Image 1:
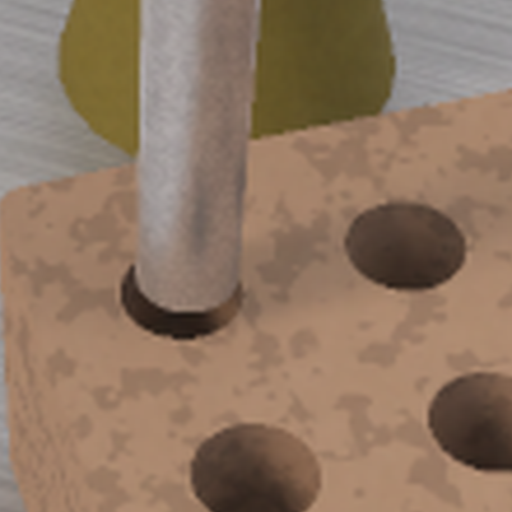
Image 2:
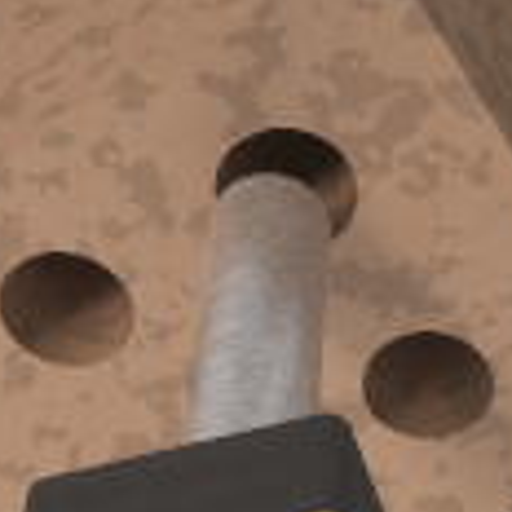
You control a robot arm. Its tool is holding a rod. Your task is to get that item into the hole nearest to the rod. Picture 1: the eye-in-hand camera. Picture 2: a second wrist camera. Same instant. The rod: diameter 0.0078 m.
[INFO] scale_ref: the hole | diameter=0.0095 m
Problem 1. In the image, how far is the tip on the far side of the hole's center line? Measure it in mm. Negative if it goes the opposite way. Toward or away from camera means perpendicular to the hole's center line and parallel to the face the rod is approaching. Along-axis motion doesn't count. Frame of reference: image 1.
-1.0

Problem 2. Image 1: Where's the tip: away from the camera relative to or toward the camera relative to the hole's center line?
toward

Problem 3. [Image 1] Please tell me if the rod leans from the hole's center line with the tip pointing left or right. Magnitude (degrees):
0°
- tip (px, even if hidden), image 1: (186, 284)
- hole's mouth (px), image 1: (181, 292)
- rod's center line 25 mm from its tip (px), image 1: (199, 31)
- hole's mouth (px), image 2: (286, 192)
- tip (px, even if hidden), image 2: (271, 217)
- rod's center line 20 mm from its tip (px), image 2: (253, 404)
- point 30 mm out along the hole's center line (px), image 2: (259, 482)
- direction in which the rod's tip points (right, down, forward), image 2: [0.00, -0.73, 0.68]
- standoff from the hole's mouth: 2.1 mm
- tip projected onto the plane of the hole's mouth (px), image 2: (273, 199)
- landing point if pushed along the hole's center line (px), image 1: (186, 302)

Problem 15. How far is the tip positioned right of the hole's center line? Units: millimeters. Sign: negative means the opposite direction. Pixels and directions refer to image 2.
-0.8

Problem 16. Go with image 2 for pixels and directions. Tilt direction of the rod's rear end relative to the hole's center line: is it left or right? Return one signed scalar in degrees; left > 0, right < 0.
0
